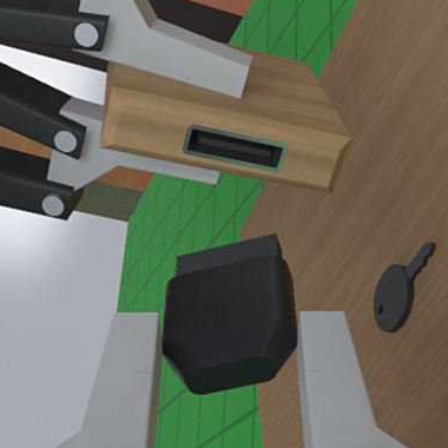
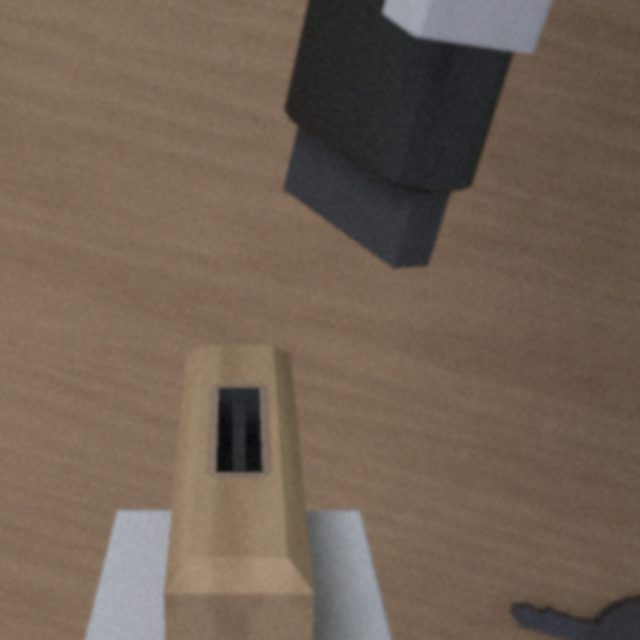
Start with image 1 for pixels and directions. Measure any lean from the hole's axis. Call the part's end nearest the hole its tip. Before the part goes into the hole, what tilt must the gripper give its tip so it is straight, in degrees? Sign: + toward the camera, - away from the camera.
-9°
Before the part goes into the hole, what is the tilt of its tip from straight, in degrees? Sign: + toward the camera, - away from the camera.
+9°
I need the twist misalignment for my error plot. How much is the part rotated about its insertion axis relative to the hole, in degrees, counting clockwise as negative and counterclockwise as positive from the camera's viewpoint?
32°
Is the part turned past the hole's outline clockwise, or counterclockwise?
counterclockwise
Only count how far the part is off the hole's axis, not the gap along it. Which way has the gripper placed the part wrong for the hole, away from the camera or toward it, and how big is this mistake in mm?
Away from the camera, 9.1 mm.
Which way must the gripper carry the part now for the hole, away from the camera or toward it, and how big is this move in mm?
Toward the camera, 9.1 mm.
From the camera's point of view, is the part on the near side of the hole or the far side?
The far side.
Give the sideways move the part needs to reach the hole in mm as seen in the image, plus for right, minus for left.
+5.3 mm
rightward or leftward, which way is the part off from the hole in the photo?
leftward
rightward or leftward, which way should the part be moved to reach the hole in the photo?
rightward
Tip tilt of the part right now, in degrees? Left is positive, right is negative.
-8°
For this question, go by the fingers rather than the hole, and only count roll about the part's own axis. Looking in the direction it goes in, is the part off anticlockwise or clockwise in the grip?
anticlockwise
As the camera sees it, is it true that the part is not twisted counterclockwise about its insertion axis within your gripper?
No
